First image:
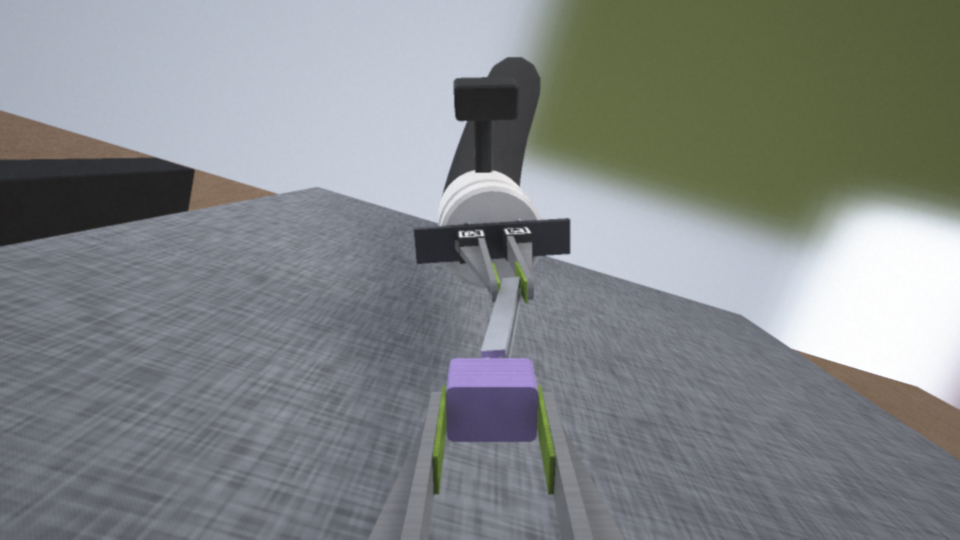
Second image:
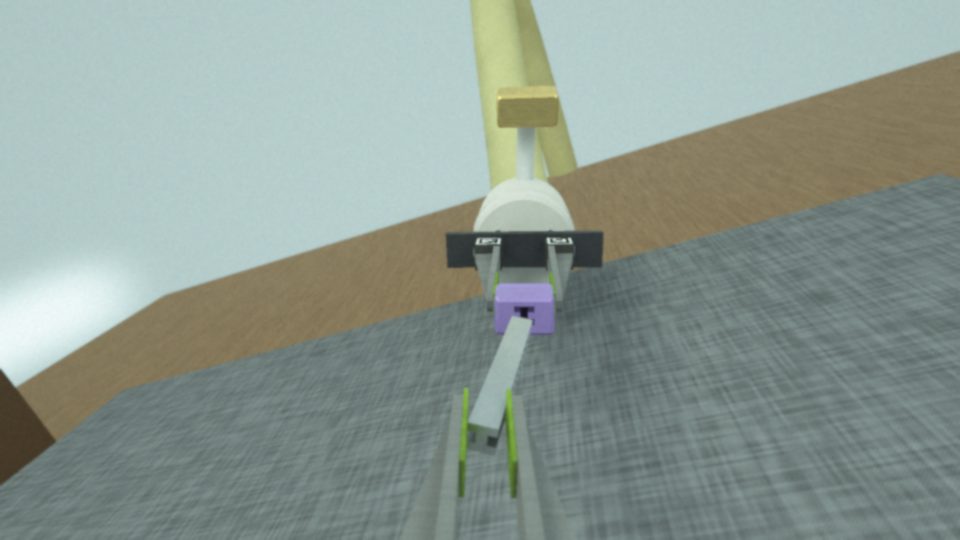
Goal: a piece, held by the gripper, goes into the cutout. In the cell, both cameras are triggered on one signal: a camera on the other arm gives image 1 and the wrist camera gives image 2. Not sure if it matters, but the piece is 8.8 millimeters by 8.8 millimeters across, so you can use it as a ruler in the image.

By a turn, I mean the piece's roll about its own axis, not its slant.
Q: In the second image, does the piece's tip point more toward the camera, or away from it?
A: away

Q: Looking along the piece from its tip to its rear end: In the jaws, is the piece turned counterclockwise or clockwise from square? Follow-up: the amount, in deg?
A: counterclockwise, 5.7°

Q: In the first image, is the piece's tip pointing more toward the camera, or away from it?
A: toward

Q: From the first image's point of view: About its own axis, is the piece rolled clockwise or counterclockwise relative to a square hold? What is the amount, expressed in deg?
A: counterclockwise, 5.7°
